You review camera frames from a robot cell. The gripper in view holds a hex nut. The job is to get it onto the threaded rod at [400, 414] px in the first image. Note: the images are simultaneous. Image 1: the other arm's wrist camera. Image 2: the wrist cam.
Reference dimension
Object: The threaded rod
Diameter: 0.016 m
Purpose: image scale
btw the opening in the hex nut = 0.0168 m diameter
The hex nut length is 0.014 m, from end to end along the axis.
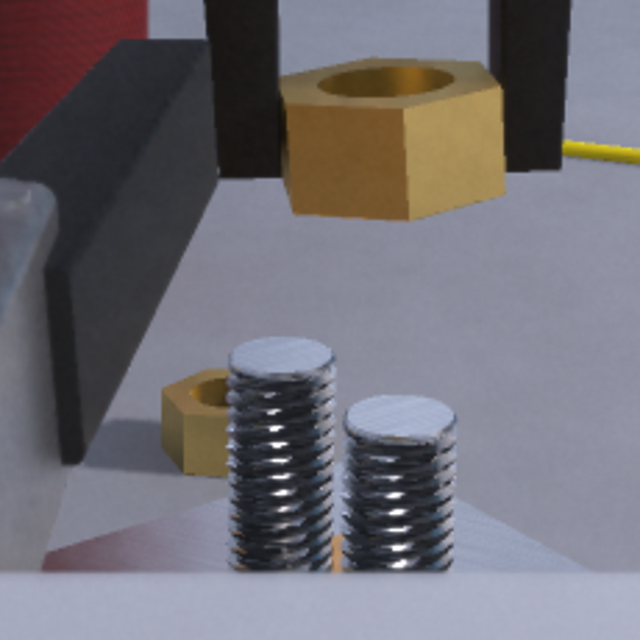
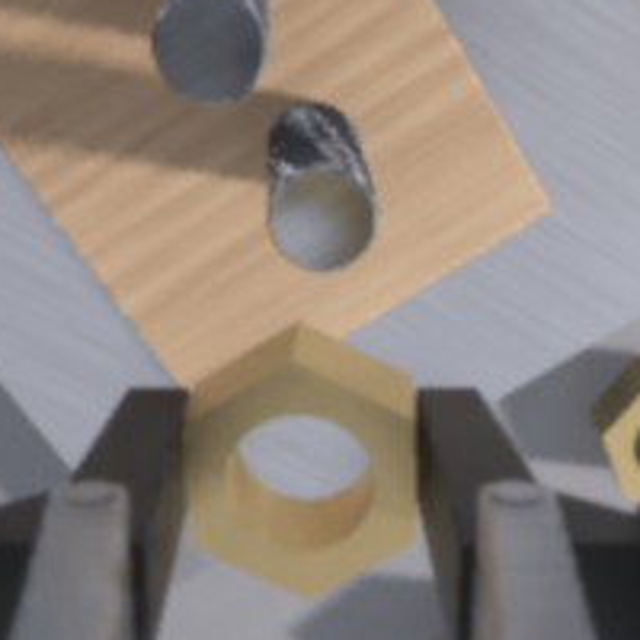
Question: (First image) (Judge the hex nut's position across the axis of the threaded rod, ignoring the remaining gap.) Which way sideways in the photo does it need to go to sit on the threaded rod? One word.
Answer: right
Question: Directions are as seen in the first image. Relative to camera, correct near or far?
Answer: Far
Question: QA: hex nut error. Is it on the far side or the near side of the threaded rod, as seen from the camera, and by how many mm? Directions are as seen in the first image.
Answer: Near side, 16.5 mm
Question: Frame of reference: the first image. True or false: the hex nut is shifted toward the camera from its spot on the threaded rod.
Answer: True
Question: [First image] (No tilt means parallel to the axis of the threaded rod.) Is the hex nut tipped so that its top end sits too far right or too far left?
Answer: left
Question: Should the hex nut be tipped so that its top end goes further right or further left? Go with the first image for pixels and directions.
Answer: right
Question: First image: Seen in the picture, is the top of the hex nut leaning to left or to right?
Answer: left
